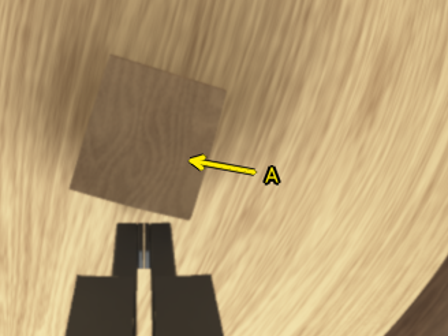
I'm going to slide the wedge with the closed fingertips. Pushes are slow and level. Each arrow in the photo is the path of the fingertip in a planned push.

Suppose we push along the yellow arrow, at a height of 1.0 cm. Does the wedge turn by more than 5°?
No.
